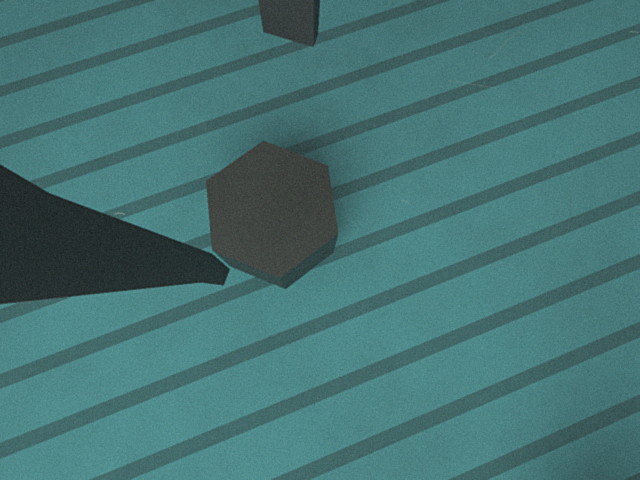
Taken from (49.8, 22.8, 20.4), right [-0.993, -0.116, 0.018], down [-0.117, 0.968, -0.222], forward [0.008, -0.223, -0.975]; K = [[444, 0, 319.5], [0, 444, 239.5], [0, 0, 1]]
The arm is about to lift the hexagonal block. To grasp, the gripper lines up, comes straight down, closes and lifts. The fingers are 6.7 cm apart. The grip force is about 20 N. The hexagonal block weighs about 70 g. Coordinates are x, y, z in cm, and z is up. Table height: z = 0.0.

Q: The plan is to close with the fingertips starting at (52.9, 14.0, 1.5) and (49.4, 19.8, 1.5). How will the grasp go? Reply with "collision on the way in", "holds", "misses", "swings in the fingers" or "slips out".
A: holds
